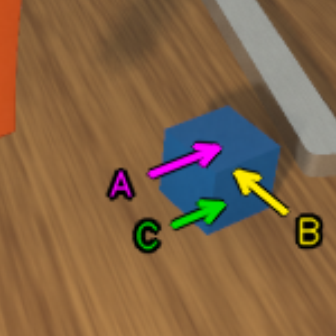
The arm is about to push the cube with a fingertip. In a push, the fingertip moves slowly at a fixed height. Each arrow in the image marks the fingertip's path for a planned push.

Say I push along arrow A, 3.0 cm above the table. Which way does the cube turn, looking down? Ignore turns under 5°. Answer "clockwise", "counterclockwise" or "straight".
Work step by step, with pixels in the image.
The push goes from [151, 174] to [216, 148].
In the image, it goes mostly right.
The center of mass is at [217, 169]. Projected to the push's height, it's at [221, 146].
The push's line passes through the center of mass.
Pushing right, through the center of mass, slides it with almost no turn.
Answer: straight
